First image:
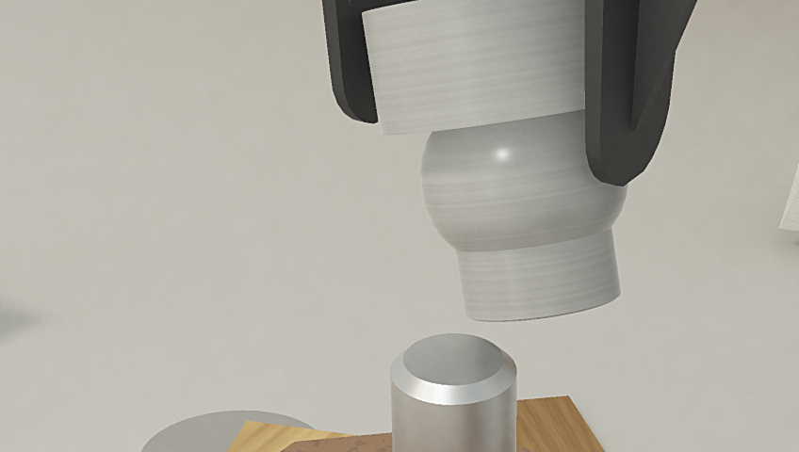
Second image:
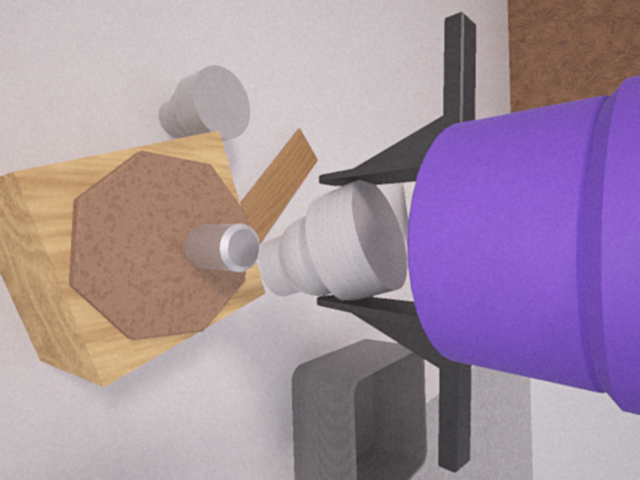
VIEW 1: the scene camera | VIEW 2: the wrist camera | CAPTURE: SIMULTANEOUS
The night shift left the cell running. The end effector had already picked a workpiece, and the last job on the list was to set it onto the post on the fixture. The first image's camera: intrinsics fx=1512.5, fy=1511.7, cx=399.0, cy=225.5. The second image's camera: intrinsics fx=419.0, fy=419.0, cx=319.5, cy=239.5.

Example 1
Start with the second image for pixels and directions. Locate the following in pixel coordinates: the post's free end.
(243, 247)
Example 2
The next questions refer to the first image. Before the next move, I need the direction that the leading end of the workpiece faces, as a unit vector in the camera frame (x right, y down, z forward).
[0.15, 0.98, 0.11]
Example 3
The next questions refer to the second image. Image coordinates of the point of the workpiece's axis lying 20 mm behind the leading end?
(317, 254)
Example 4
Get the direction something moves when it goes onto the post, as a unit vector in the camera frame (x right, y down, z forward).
[-0.73, -0.01, 0.69]
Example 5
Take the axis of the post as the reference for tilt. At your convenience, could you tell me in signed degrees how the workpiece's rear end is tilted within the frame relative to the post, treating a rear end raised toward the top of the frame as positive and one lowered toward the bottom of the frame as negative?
+18°
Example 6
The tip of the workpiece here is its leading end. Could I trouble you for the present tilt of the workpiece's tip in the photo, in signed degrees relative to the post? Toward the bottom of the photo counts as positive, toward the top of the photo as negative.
+18°
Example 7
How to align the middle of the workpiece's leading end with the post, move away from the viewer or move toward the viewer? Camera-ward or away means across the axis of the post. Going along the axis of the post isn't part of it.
Toward
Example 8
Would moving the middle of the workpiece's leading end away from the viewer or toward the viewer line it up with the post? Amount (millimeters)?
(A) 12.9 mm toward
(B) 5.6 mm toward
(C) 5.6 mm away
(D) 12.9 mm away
A
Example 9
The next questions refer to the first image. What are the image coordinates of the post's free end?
(453, 358)
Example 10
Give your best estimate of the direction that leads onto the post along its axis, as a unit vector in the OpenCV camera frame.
[0.02, 0.90, 0.44]
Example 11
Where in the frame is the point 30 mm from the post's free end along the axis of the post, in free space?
(451, 176)
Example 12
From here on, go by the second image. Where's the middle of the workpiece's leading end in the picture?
(277, 268)
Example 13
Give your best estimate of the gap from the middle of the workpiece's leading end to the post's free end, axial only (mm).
5.9
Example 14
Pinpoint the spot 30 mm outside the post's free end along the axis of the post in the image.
(296, 249)
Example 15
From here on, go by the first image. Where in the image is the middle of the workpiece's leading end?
(542, 304)
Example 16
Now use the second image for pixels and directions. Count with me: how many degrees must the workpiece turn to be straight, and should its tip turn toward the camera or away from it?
11 degrees, away from the camera.
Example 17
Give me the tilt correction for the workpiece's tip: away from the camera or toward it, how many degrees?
Away from the camera, 11°
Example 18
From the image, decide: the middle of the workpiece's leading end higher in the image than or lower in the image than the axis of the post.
Lower
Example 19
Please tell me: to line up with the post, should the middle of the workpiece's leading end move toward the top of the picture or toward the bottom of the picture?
Up
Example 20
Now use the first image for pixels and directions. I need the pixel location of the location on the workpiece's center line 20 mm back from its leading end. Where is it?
(523, 174)
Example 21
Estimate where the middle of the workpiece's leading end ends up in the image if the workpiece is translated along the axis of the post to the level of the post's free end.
(541, 338)
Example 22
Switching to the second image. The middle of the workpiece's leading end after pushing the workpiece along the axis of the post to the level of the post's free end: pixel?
(268, 267)
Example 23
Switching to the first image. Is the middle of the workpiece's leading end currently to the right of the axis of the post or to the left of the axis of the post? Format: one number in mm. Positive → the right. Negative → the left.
13.4
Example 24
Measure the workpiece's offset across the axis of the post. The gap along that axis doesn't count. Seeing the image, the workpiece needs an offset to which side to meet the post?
The left
